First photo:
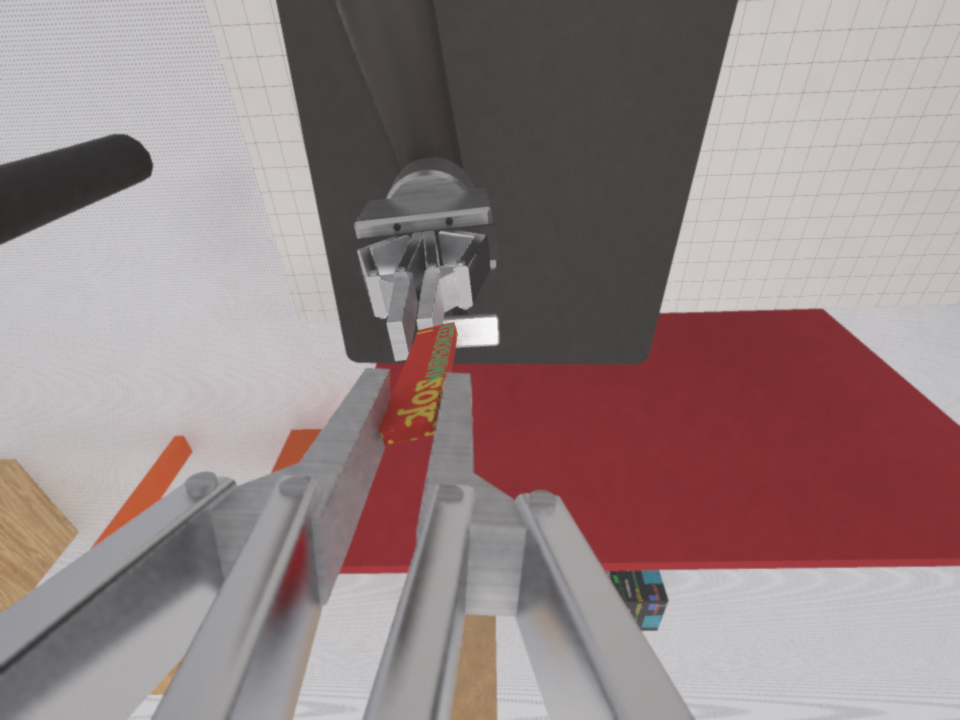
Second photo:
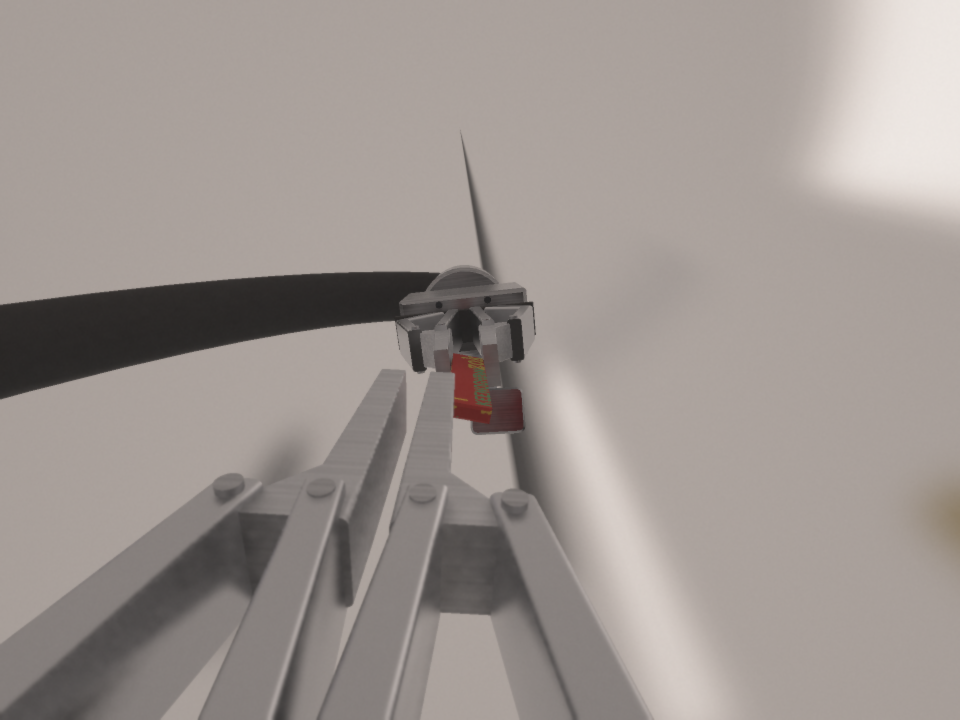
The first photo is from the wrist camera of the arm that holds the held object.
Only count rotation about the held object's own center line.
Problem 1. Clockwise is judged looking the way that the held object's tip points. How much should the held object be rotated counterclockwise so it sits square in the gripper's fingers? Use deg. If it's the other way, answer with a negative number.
-17

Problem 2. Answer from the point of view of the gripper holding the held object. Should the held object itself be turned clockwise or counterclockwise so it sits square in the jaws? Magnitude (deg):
clockwise, 17°

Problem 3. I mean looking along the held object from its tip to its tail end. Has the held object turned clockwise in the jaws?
yes

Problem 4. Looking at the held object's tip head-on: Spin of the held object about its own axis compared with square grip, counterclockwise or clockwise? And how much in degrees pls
clockwise, 17°
